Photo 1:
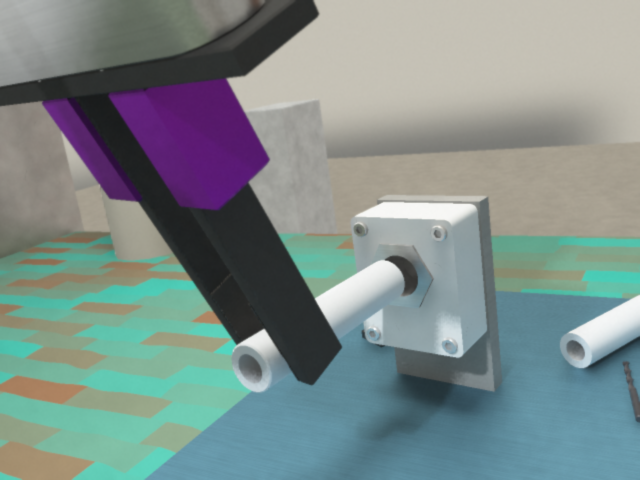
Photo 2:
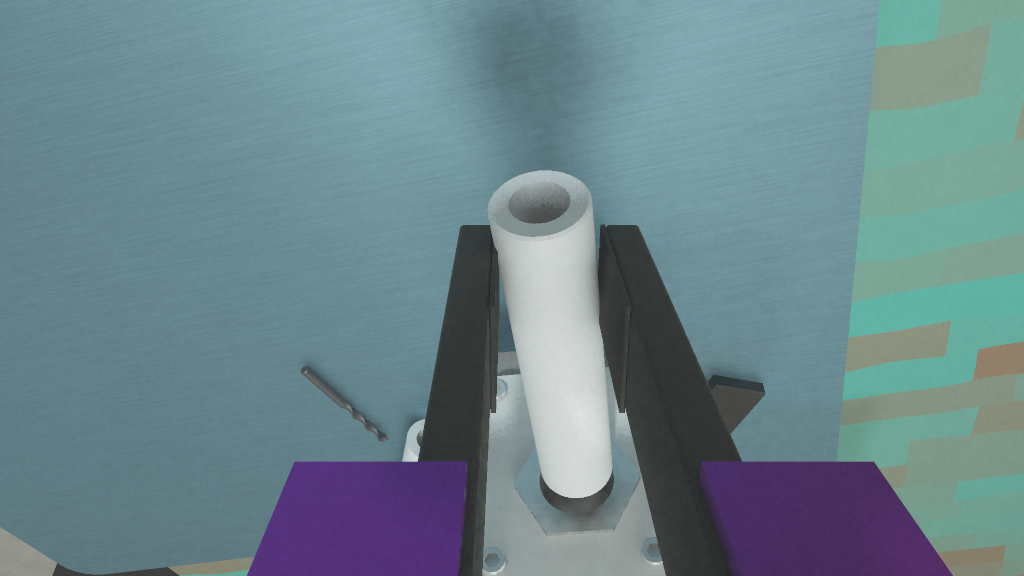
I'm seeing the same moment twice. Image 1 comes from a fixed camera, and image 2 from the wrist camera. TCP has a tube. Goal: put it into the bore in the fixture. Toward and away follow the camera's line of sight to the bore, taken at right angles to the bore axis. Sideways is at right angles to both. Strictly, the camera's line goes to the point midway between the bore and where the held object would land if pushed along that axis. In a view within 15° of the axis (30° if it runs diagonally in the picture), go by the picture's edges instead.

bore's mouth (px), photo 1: (398, 276)
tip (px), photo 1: (386, 280)
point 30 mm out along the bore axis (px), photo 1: (360, 301)
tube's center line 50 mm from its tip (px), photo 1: (313, 327)
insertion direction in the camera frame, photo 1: [0.58, -0.28, 0.76]
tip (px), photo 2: (576, 465)
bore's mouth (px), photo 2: (576, 479)
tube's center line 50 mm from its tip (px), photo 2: (557, 332)
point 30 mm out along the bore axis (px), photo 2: (566, 411)
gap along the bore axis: 9 mm
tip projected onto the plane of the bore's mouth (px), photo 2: (579, 483)
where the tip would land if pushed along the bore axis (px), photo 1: (397, 273)
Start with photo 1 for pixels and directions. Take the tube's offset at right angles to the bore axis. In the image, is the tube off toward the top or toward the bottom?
Top
